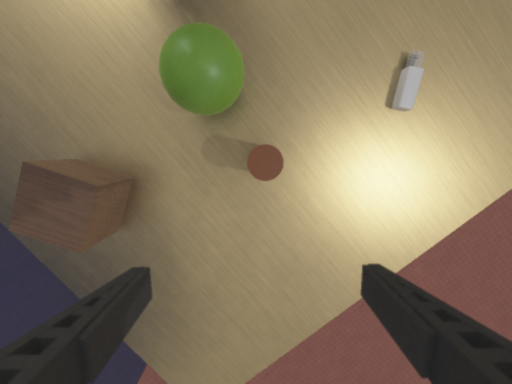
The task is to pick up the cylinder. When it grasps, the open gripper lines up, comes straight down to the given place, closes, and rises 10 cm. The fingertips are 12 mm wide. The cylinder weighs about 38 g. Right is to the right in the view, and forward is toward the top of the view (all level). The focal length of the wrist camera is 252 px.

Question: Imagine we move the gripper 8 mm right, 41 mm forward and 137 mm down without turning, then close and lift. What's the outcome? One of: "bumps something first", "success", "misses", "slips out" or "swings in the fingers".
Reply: success

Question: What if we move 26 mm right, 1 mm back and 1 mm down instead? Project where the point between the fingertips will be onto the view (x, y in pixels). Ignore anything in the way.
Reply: (327, 282)

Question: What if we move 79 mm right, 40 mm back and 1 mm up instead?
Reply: (462, 378)

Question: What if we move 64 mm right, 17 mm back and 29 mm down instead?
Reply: (386, 283)

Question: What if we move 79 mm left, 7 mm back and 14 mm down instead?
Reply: (69, 280)
